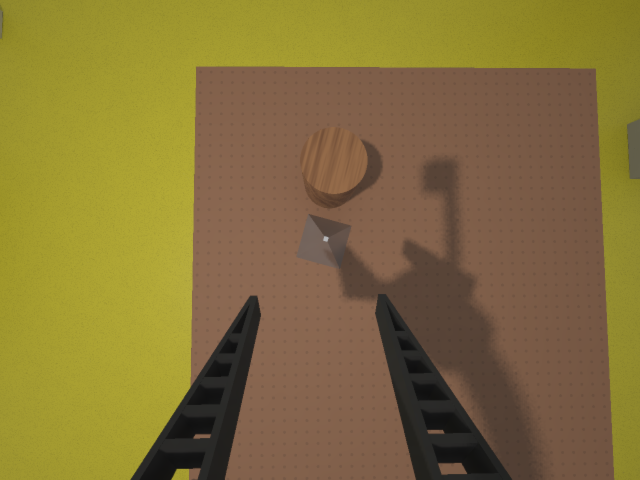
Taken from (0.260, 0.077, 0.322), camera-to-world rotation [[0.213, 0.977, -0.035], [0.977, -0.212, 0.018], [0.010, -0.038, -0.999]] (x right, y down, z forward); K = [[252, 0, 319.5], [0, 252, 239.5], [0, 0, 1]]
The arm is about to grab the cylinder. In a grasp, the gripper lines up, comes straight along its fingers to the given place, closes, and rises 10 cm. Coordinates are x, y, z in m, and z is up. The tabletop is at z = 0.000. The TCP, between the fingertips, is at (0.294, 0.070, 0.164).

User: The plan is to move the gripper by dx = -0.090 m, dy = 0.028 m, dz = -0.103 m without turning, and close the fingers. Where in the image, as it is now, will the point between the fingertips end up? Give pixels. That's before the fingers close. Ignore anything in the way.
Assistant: (325, 192)

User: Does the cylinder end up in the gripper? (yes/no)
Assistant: no

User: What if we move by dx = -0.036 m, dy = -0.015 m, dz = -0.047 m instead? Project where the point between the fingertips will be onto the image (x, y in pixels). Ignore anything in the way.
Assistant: (290, 252)

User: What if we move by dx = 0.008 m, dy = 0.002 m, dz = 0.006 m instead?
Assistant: (324, 319)
